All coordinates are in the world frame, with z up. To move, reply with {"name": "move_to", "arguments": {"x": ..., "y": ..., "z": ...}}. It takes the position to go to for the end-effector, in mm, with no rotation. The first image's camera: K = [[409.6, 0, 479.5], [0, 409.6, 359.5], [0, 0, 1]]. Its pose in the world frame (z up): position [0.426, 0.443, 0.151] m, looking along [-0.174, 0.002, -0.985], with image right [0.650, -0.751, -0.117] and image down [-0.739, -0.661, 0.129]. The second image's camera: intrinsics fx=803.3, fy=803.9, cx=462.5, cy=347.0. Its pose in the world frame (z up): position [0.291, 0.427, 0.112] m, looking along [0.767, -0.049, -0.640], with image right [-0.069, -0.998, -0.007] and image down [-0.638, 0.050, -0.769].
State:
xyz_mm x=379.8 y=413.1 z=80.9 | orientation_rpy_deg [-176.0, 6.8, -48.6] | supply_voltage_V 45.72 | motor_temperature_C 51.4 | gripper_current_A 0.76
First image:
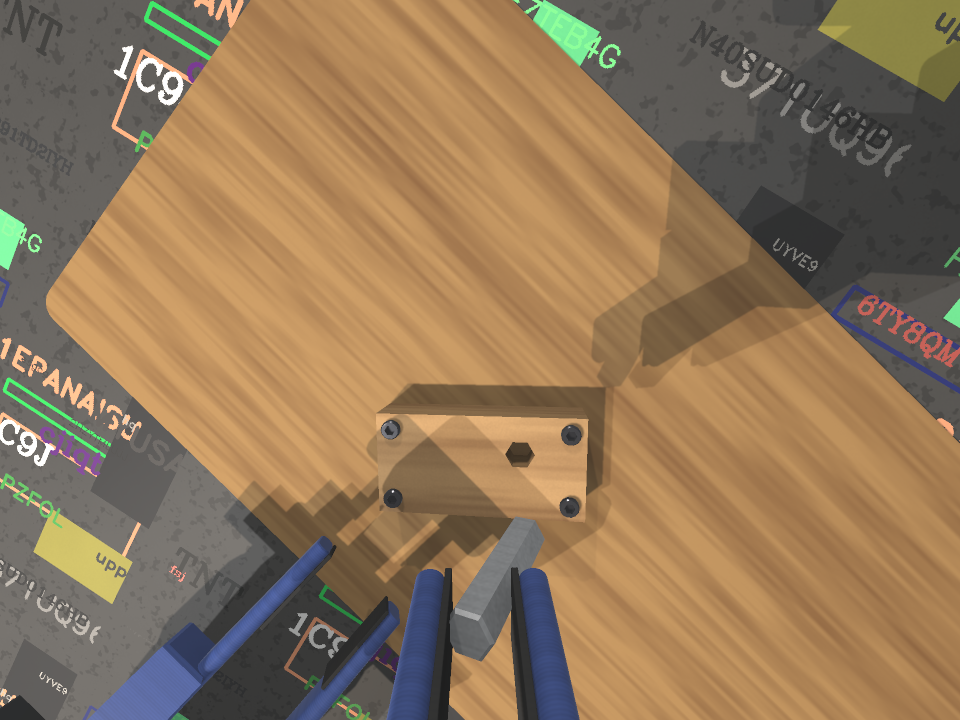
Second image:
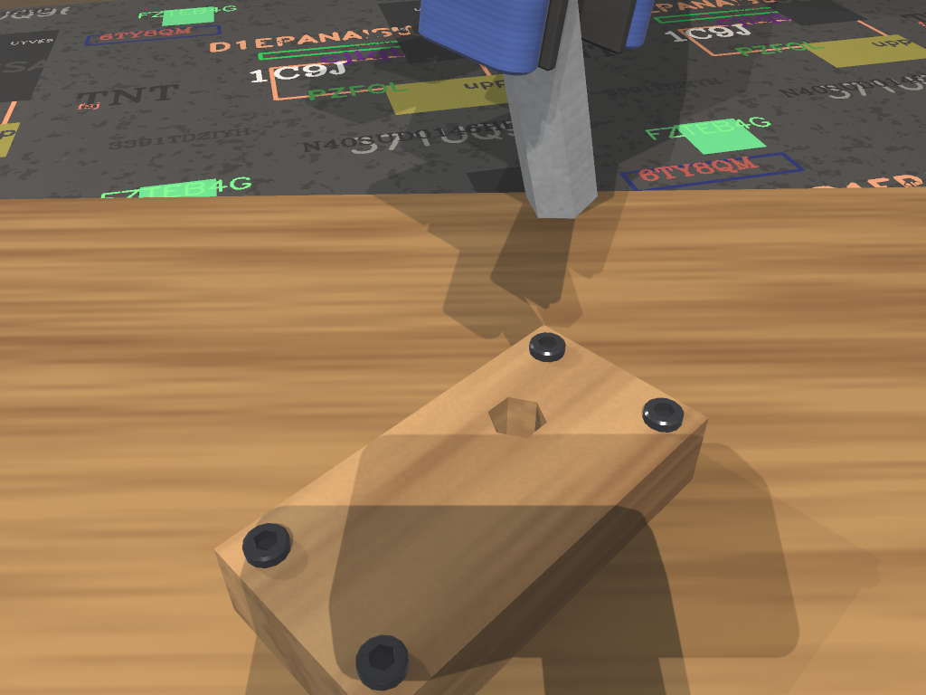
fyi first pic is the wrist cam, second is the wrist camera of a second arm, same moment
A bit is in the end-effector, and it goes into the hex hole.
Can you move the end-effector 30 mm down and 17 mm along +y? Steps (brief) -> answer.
Now at x=379.8 y=413.1 z=80.9
Move by x=0.0 y=17.0 z=-30.0
x: 379.8 + 0.0 = 379.8
y: 413.1 + 17.0 = 430.1
z: 80.9 - 30.0 = 50.9
Answer: {"name": "move_to", "arguments": {"x": 379.8, "y": 430.1, "z": 50.9}}

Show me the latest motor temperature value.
51.4 C
